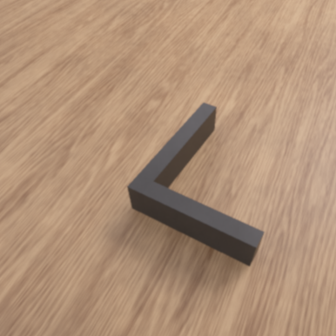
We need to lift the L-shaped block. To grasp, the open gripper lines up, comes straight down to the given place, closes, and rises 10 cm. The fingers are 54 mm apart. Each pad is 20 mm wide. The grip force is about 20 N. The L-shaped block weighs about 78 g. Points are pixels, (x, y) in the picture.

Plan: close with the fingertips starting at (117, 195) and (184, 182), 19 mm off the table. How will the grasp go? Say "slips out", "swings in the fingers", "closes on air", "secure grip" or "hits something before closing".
secure grip
